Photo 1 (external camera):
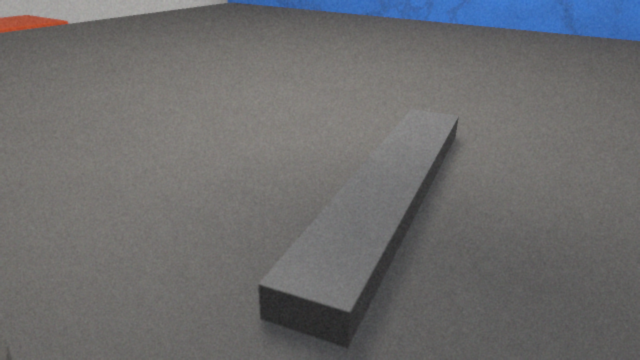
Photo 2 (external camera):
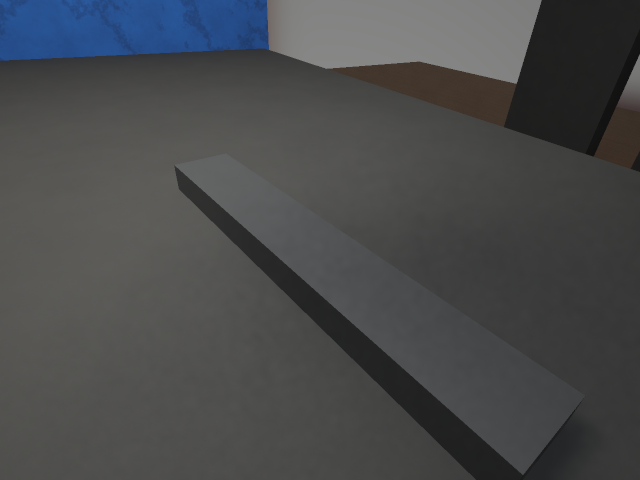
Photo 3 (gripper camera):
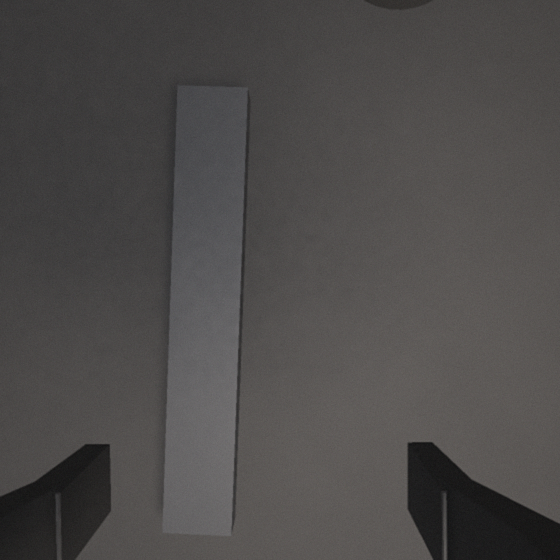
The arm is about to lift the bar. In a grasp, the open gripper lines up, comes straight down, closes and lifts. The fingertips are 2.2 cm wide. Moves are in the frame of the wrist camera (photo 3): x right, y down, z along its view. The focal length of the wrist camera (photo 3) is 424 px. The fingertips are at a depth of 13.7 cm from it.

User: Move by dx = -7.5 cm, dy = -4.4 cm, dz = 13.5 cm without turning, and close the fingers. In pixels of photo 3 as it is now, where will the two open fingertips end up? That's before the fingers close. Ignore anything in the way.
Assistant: (78, 310) and (226, 309)

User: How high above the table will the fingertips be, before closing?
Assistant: 0.8 cm

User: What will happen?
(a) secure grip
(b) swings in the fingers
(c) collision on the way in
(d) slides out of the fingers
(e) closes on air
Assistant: c

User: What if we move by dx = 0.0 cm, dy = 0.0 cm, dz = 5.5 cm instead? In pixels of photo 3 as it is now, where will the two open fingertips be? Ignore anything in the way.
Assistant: (159, 420) and (370, 419)

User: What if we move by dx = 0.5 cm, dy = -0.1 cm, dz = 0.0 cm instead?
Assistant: (126, 472) and (423, 471)
